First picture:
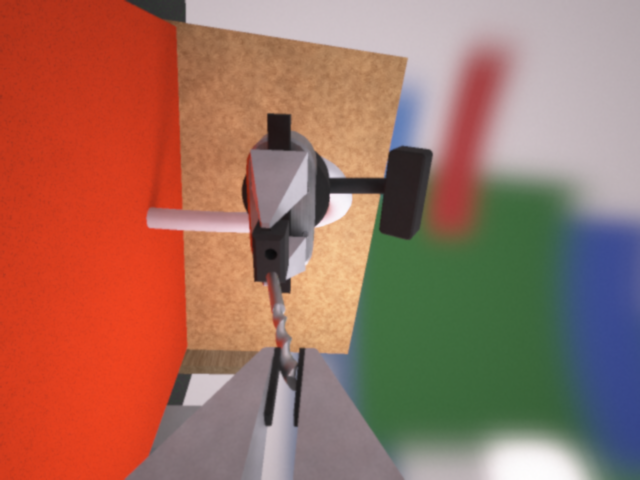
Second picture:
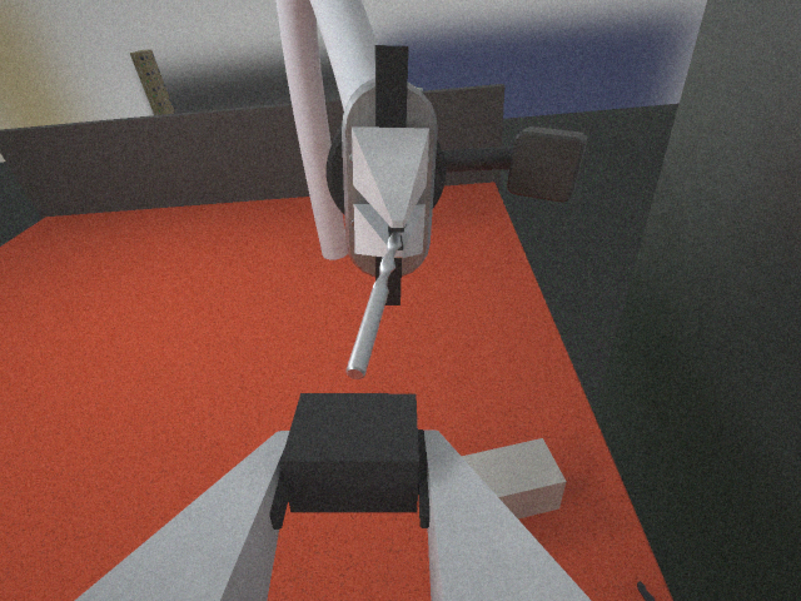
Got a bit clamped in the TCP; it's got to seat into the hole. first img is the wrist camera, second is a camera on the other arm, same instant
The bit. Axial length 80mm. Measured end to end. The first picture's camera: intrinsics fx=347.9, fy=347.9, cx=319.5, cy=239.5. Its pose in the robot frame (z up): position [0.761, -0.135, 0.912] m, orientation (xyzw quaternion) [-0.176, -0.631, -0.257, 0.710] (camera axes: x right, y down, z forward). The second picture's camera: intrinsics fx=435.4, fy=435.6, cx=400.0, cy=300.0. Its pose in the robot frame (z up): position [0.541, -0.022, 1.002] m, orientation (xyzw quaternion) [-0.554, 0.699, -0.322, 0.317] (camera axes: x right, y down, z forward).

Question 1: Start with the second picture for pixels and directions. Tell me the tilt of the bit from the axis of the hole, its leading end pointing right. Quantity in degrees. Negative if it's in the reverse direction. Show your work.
Leading end at (355, 374)
50 mm back along its center line: (387, 267)
If it were straight, that would be at (367, 290)
The difference has a component of 18.1 px right
At about 2.67 px/mm, that's 18.1 / 2.67 = 6.8 mm
Its rear end leans asin(6.8 / 50) = 8° that way, so its leading end points left
Final answer: -8
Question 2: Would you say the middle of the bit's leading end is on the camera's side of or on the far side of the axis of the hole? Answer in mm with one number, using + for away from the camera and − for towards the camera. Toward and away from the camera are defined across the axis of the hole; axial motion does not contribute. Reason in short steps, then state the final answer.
The second picture: leading end at (355, 374), hole at (376, 407)
The first picture: leading end at (271, 276), hole at (270, 254)
Let g be the gap along the axis, d the offset away from the second picture's camera, and s the offset to the right in the second picture
s ≈ -6.8 mm
In the second picture it looks 8.8 mm out along the axis: 0.69 g - 0.72 d - 0.03 s = 8.8
In the first picture it looks 3.8 mm across the axis (right is positive): -0.92 d - 0.39 s = 3.8
Solving: g = 11.2 mm, d = -1.2 mm
Final answer: -1.2
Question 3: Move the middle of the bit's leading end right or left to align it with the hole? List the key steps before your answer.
Leading end at (355, 374), hole at (376, 407)
Gap along the axis ≈ 11.2 mm
Pushed straight in, it lands at (351, 402)
Its miss has a component of 25.9 px left
Scale that way ≈ 3.82 px/mm
Offset = 25.9 / 3.82 = 6.8 mm
Final answer: Right
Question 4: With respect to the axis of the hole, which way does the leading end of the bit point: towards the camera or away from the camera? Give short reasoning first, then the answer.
Leading end at (355, 374)
50 mm back along its center line: (387, 267)
If it were straight, that would be at (367, 290)
The difference has a component of 27.0 px towards the camera
At about 2.38 px/mm, that's 27.0 / 2.38 = 11.3 mm
Its rear end leans asin(11.3 / 50) = 13° that way, so its leading end points away from the camera
Final answer: Away
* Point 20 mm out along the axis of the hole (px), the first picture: (264, 274)
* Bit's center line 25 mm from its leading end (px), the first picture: (276, 298)
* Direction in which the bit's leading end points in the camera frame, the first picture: [-0.20, -0.27, 0.94]
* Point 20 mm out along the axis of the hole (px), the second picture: (379, 360)
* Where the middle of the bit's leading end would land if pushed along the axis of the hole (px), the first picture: (274, 265)
